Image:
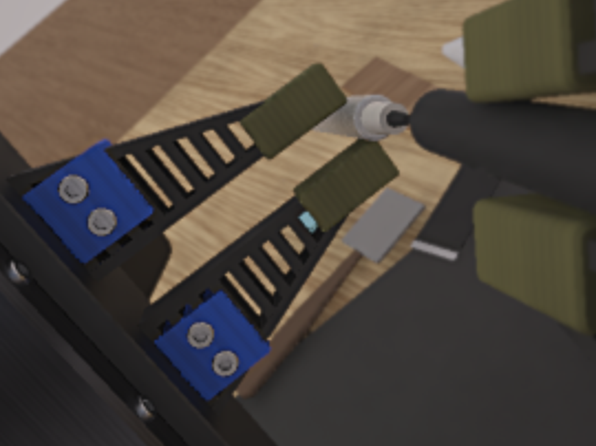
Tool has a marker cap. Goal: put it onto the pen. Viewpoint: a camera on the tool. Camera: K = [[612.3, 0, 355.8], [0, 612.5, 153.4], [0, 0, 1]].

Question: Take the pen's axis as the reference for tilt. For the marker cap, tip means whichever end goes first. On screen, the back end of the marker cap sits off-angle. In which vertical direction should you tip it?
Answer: Up

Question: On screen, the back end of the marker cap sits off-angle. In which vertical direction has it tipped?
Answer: Down

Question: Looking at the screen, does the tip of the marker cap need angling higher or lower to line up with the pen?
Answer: Lower

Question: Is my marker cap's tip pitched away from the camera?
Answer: No.

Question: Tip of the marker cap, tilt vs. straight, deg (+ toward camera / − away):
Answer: 2°

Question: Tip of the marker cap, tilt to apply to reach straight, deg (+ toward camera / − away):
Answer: -2°
